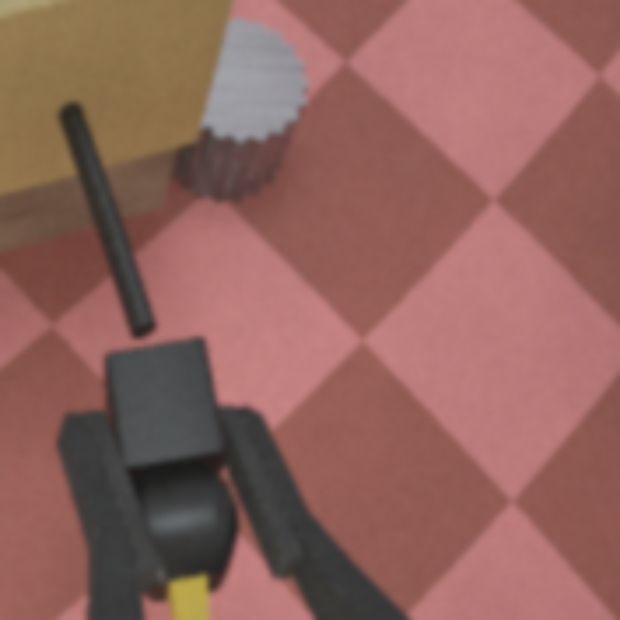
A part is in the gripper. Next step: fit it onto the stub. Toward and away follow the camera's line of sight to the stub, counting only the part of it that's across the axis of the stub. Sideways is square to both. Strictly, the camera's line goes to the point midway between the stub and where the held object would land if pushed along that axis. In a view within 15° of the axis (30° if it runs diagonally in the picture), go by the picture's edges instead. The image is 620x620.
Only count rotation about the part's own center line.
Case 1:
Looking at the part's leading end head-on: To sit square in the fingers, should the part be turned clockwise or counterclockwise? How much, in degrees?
19° counterclockwise

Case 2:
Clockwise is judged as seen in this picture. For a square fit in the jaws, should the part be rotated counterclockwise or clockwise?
Clockwise
